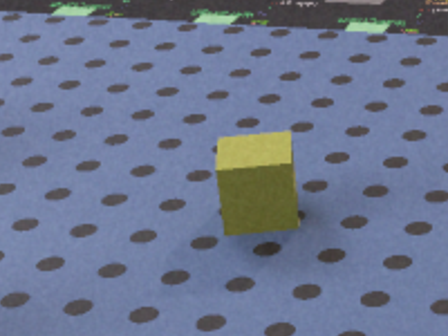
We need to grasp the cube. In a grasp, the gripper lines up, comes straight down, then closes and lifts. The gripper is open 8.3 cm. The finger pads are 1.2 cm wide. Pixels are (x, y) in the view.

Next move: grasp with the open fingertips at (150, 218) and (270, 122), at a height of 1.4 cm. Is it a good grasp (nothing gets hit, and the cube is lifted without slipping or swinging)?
No
